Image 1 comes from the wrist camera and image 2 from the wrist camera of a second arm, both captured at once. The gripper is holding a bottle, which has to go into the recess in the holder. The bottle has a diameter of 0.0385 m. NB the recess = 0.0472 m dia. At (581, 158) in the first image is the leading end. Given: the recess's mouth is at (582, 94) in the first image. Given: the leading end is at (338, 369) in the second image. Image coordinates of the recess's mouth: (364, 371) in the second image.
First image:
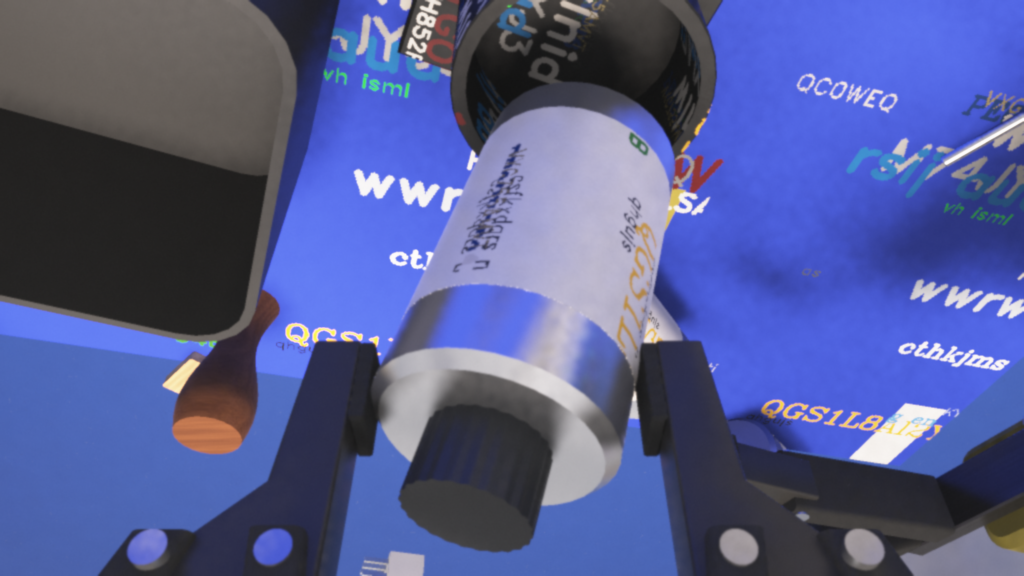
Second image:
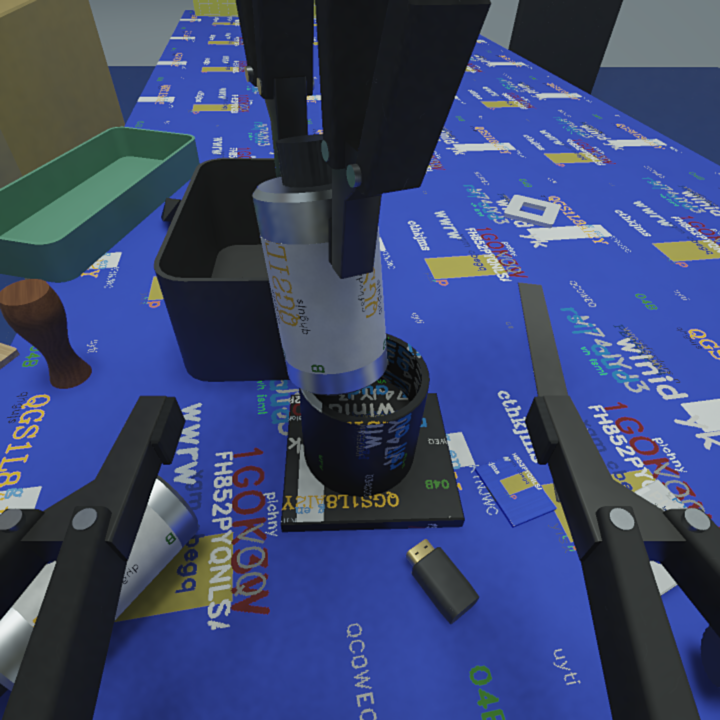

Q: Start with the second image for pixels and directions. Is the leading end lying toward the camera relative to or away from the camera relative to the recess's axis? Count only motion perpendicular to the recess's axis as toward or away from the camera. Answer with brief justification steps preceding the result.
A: The second image: leading end at (338, 369), recess at (364, 371)
The first image: leading end at (581, 158), recess at (582, 94)
Let g be the gap along the axis, d the offset away from the second image's camera, and s the offset to the right in the second image
s ≈ -10.3 mm
In the second image it looks 0.3 mm out along the axis: 0.7 g + 0.71 d + 0.03 s = 0.3
In the first image it looks 12.8 mm out along the axis: 0.53 g - 0.48 d - 0.7 s = 12.8
Solving: g = 6.0 mm, d = -5.0 mm
Final answer: toward
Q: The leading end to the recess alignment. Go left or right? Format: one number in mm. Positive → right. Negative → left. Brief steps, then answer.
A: Leading end at (338, 369), recess at (364, 371)
Gap along the axis ≈ 6.0 mm
Pushed straight in, it lands at (338, 379)
Its miss has a component of 25.6 px left
Scale that way ≈ 2.49 px/mm
Offset = 25.6 / 2.49 = 10.3 mm
Final answer: 10.3
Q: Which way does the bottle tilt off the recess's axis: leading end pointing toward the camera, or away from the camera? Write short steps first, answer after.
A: Leading end at (338, 369)
50 mm back along its center line: (321, 243)
If it were straight, that would be at (339, 257)
The difference has a component of 17.8 px away from the camera
At about 1.64 px/mm, that's 17.8 / 1.64 = 10.9 mm
Its back end leans asin(10.9 / 50) = 13° that way, so its leading end points toward the camera
Final answer: toward
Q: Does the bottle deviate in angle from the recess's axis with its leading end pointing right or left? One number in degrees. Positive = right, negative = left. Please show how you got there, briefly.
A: Leading end at (338, 369)
50 mm back along its center line: (321, 243)
If it were straight, that would be at (339, 257)
The difference has a component of 19.8 px left
At about 3.1 px/mm, that's 19.8 / 3.1 = 6.4 mm
Its back end leans asin(6.4 / 50) = 7° that way, so its leading end points right
Final answer: 7
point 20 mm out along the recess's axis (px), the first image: (589, 153)
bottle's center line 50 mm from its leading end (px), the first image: (522, 341)
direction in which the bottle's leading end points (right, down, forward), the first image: [0.25, -0.70, 0.66]
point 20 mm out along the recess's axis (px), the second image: (366, 334)
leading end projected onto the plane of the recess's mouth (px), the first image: (580, 142)
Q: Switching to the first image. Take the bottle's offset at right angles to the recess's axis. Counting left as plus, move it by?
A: -1.5 mm
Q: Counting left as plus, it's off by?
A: 1.5 mm
